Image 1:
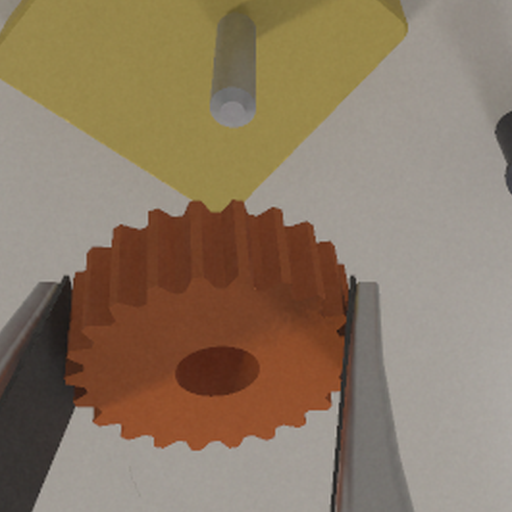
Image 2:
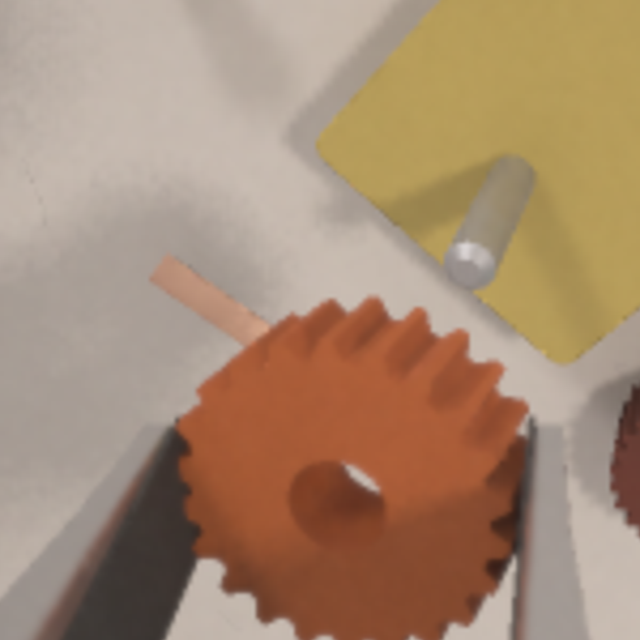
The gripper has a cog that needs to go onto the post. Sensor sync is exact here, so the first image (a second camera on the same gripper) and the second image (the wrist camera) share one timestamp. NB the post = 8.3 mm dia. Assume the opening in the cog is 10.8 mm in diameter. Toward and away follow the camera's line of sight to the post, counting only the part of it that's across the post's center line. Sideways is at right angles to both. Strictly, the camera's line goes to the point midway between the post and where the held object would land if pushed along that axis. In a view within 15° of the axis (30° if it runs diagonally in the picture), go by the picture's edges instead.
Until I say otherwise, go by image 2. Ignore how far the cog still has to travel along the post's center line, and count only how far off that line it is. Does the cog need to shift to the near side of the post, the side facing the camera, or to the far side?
far

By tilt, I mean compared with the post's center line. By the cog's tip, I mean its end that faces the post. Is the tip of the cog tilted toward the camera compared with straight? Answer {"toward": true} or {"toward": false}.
{"toward": false}

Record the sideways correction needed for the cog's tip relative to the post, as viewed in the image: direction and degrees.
Left, 7°
